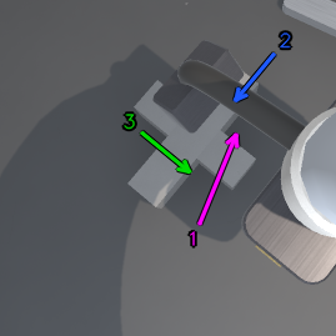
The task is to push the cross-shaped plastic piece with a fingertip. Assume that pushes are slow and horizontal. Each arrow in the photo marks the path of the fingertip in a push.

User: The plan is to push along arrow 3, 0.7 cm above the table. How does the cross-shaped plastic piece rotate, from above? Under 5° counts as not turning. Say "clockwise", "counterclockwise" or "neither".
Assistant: counterclockwise
